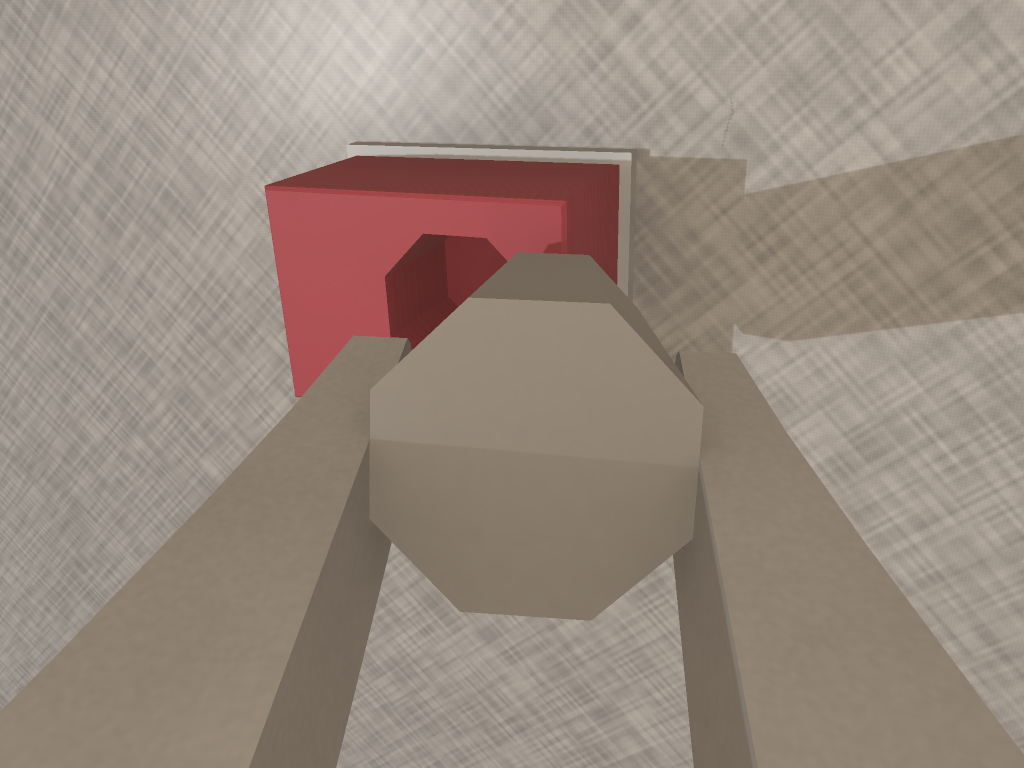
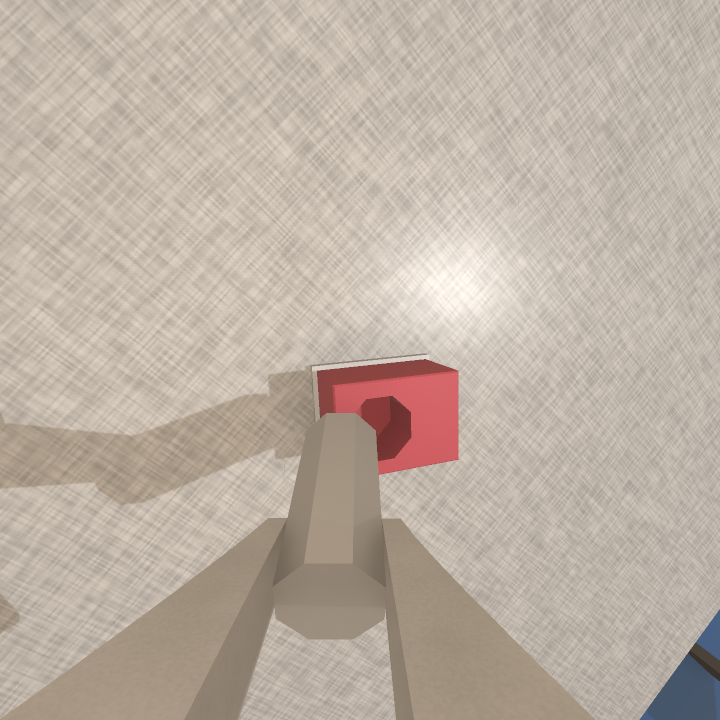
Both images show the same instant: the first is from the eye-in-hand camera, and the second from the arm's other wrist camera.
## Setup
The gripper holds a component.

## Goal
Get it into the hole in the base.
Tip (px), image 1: x=549, y=338
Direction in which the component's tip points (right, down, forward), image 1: [0.08, -0.19, 0.98]
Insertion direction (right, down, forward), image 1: [0.38, -0.39, 0.84]
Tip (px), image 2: x=341, y=442
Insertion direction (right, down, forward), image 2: [-0.30, -0.16, 0.94]
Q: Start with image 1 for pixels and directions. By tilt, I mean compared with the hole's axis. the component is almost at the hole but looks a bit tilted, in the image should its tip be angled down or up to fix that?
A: its tip should be angled up.
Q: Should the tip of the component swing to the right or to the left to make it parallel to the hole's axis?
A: Right
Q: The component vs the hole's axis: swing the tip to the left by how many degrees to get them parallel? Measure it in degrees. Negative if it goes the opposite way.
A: -17
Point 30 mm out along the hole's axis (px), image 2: x=407, y=454
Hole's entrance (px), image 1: x=458, y=315
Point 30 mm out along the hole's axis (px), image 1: x=379, y=377
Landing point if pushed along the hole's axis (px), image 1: x=562, y=324
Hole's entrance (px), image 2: x=380, y=429
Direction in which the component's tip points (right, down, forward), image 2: [0.00, -0.39, 0.92]
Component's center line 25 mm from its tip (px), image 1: x=545, y=365
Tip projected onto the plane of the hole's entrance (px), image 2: x=337, y=436
